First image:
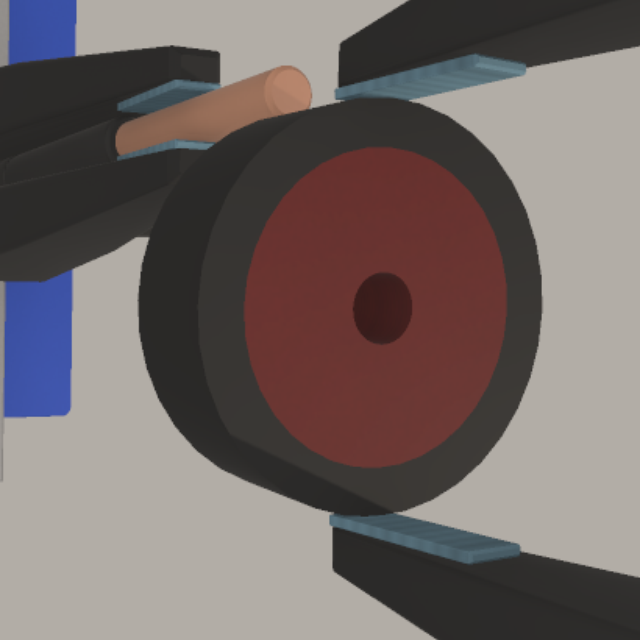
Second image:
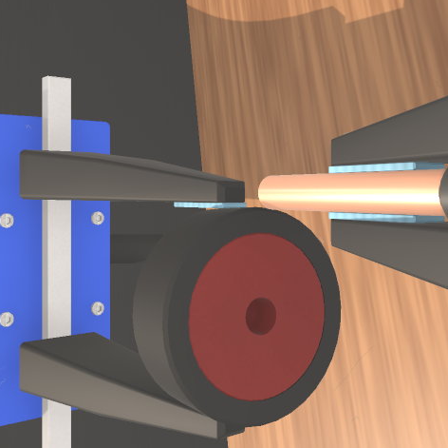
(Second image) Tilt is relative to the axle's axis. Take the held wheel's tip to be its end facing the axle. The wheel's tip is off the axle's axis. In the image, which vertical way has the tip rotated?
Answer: Up

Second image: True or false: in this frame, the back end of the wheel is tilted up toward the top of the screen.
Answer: False

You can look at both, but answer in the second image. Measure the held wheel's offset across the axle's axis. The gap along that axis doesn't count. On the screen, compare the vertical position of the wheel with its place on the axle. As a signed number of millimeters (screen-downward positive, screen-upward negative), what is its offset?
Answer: +25.9 mm

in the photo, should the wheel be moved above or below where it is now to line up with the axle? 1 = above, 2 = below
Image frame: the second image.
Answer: 1
